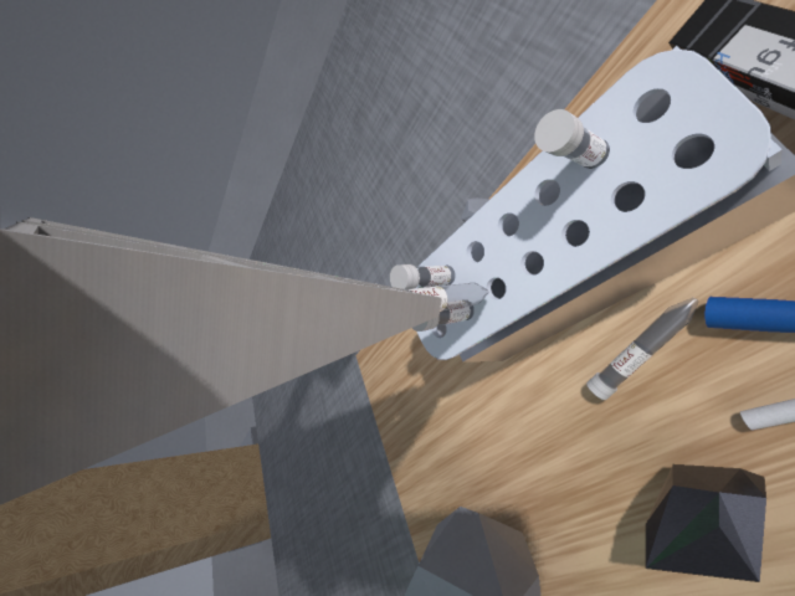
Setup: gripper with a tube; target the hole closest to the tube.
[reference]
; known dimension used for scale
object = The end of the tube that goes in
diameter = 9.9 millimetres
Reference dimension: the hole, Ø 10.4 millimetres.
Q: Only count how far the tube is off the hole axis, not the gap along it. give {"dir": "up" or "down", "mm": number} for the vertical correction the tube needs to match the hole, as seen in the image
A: {"dir": "up", "mm": 1.0}
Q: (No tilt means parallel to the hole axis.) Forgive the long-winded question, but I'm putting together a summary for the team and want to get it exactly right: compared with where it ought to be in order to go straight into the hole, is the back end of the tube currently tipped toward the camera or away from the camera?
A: Away
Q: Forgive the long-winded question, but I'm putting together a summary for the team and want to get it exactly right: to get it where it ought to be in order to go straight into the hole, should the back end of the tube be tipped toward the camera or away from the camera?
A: Toward
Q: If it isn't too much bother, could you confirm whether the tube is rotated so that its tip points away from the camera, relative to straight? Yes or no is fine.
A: No
